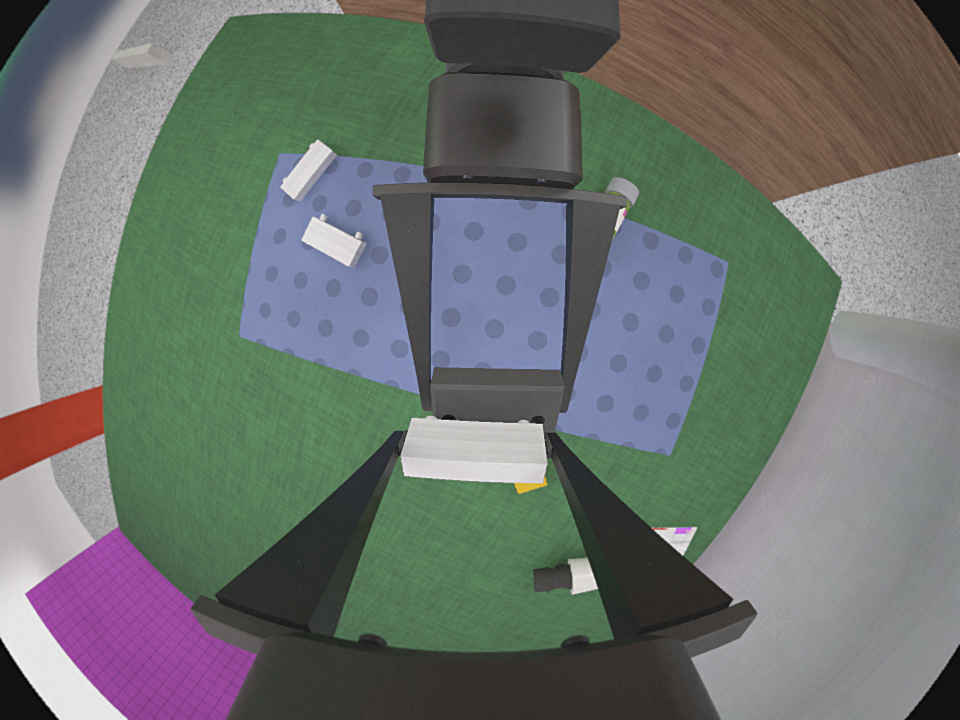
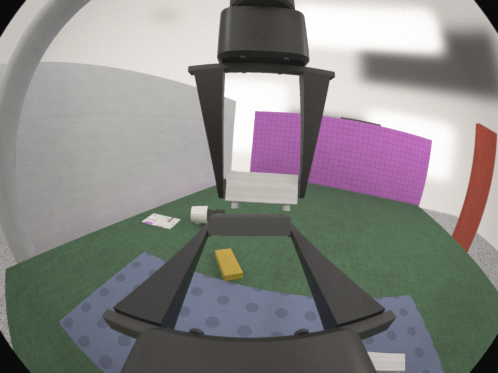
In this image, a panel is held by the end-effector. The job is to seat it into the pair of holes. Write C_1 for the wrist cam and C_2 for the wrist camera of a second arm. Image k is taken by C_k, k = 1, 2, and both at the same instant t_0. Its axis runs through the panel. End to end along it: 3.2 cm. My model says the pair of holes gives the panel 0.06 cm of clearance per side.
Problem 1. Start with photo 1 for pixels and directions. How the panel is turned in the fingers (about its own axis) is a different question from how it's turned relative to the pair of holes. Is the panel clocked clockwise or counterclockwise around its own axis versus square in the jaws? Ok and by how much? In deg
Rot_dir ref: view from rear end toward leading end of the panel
0 deg
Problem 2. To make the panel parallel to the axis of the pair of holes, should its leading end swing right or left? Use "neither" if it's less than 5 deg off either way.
neither
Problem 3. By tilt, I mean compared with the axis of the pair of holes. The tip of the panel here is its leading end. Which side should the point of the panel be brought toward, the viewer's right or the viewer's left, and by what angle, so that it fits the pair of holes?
The viewer's left, 3°
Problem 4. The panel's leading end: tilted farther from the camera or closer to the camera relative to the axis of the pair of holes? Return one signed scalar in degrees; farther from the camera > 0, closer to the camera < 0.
1
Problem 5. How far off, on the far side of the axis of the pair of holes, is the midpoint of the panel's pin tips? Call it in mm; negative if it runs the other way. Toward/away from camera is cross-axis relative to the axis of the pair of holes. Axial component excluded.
-3.0
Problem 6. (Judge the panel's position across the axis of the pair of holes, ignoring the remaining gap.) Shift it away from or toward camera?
Away
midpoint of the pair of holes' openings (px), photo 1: (493, 420)
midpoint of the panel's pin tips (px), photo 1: (477, 422)
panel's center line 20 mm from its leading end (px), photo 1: (474, 451)
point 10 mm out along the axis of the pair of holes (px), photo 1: (494, 434)
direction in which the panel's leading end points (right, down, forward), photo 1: [0.04, -0.51, 0.86]
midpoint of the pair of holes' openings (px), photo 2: (251, 214)
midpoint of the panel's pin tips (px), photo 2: (260, 210)
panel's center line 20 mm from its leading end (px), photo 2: (261, 187)
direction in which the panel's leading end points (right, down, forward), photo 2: [-0.06, 0.99, -0.11]
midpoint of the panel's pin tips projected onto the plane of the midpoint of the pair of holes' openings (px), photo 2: (260, 214)
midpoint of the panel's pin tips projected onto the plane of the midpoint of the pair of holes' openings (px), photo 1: (477, 417)
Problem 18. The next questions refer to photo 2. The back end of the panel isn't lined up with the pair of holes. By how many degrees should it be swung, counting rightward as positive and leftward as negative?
-3°
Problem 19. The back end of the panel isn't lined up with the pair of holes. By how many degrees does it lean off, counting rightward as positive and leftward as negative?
+3°
